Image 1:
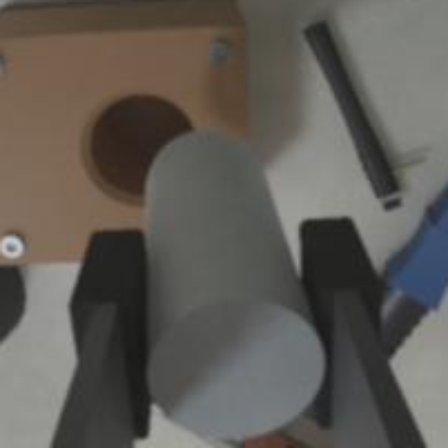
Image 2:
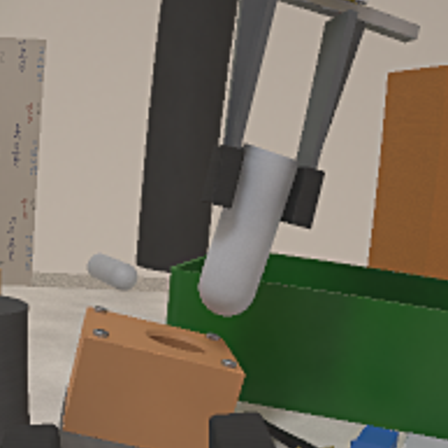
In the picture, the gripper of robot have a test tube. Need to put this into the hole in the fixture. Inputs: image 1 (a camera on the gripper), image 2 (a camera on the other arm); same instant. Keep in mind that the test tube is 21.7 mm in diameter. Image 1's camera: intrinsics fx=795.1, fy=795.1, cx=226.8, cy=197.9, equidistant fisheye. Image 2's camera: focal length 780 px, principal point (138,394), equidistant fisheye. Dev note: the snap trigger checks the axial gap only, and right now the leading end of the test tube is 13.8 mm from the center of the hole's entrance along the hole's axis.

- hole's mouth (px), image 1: (142,149)
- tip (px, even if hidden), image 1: (202,166)
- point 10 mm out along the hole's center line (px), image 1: (140,165)
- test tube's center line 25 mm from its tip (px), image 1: (212,227)
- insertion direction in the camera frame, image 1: [-0.05, -0.39, 0.92]
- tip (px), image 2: (218,313)
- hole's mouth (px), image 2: (178,341)
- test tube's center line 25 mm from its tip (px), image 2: (239,251)
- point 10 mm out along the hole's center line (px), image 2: (185,315)
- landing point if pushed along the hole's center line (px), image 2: (208,347)
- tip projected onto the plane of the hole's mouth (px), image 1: (201,143)

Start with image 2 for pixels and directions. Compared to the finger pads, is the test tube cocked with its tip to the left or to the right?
left

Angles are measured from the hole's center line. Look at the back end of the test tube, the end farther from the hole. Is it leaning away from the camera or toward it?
Toward it

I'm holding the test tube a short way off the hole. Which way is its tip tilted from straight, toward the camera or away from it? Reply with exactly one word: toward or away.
away

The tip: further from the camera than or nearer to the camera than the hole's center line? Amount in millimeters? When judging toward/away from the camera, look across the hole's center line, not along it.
3 mm further
